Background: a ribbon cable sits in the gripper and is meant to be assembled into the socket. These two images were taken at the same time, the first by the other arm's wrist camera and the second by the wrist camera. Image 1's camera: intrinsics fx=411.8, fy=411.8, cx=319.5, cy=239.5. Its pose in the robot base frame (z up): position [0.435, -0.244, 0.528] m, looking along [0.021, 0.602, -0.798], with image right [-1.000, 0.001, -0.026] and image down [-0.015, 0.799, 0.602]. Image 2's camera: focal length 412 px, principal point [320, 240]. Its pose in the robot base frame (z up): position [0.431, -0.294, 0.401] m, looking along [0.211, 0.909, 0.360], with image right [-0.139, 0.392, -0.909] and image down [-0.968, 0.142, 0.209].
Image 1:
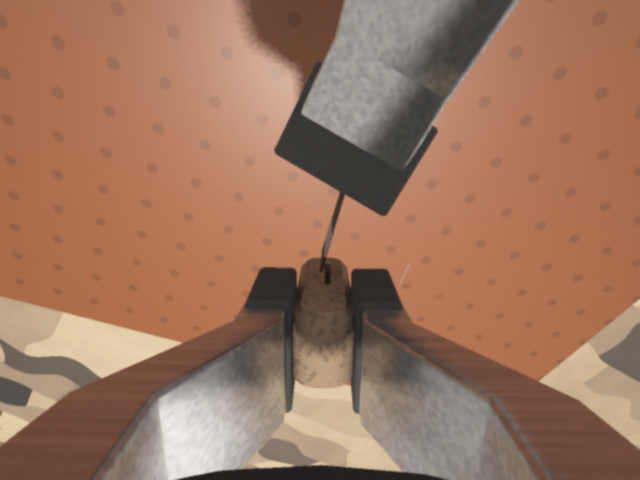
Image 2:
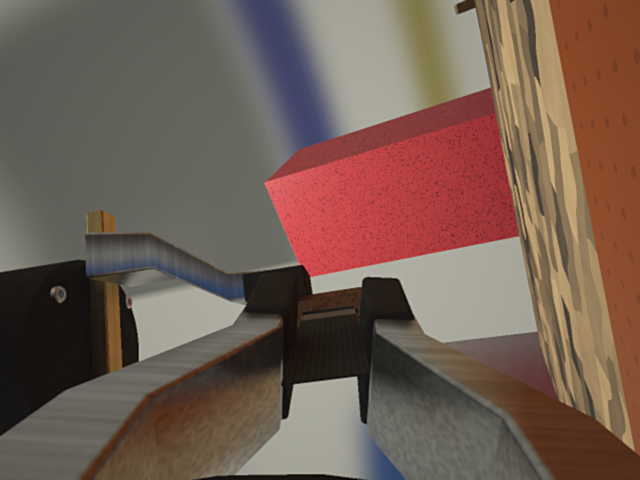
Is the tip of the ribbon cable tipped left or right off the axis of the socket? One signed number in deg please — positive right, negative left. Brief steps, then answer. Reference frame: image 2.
Tip at [328, 309]
50 mm back along its center line: [325, 372]
If it were straight, that would be at [328, 297]
The difference has a component of 3.3 px left
At about 5.5 px/mm, that's 3.3 / 5.5 = 0.6 mm
Its back end leans asin(0.6 / 50) = 1° that way, so its tip points right
So: 1
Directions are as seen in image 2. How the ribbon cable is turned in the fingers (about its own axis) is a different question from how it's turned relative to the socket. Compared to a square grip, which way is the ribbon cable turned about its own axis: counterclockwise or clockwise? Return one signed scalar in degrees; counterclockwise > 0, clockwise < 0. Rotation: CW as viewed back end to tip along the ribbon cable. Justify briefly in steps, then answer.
Across its tip, its midline runs from [303, 313] to [354, 306]
Square in the fingers, that would run from [302, 308] to [354, 311]
So it's rolled about 10° counterclockwise
So: 10
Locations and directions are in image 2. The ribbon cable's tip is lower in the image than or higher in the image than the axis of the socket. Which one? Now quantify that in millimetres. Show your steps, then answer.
Tip at [328, 309], socket at [331, 315]
Gap along the axis ≈ 3.4 mm
Pushed straight in, it lands at [328, 310]
Its miss has a component of 4.6 px up in the image
Scale that way ≈ 3.28 px/mm
Offset = 4.6 / 3.28 = 1.4 mm
So: higher, 1.4 mm
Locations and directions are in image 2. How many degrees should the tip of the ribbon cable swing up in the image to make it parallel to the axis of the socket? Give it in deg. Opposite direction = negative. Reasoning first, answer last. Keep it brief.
Tip at [328, 309]
50 mm back along its center line: [325, 372]
If it were straight, that would be at [328, 297]
The difference has a component of 74.9 px down in the image
At about 5.64 px/mm, that's 74.9 / 5.64 = 13.3 mm
Its back end leans asin(13.3 / 50) = 15° that way, so its tip points up in the image
So: -15
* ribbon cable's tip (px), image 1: [321, 260]
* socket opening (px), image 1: [327, 272]
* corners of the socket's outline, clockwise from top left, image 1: [325, 262], [330, 262], [330, 284], [325, 284]
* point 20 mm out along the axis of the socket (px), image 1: [328, 195]
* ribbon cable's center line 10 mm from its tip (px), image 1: [332, 224]
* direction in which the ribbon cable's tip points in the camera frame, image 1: [-0.27, 0.92, 0.30]
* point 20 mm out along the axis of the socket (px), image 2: [332, 312]
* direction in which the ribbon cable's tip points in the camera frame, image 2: [0.03, -0.06, 1.00]
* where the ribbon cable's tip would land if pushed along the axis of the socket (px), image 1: [321, 273]
